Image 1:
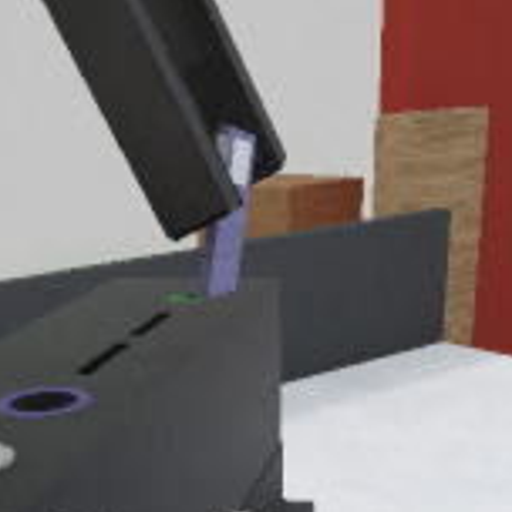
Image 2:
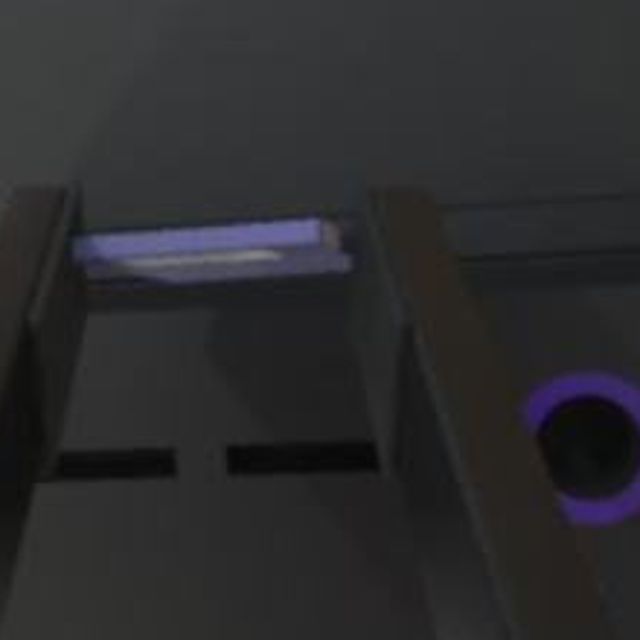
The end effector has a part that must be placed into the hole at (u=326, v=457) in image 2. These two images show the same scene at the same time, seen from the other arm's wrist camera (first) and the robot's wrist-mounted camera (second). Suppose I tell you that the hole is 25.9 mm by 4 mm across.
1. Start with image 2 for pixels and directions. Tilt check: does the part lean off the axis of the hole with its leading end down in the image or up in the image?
Down
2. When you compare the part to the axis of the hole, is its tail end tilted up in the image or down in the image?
Up
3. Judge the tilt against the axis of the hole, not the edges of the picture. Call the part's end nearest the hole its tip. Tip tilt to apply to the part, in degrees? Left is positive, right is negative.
+8°
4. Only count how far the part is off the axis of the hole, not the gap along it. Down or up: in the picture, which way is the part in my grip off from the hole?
up
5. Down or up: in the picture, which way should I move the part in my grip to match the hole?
down
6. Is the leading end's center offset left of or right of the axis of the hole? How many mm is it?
5.7 mm left
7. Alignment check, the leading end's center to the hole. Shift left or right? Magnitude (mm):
5.7 mm right
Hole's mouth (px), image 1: [103, 357]
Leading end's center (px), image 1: [217, 294]
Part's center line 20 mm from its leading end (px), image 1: [230, 194]
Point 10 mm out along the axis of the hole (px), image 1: [99, 312]
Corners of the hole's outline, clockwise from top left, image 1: [72, 373], [115, 343], [132, 343], [90, 374]
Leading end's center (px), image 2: [272, 266]
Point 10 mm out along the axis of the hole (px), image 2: [322, 476]
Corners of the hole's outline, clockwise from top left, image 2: [225, 445], [428, 437], [430, 469], [227, 476]
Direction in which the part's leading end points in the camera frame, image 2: [0.28, 0.12, 0.95]
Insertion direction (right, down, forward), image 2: [0.14, 0.00, 0.99]
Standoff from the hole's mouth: 13.3 mm
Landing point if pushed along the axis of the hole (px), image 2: [282, 259]
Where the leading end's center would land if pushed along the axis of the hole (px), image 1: [220, 355]
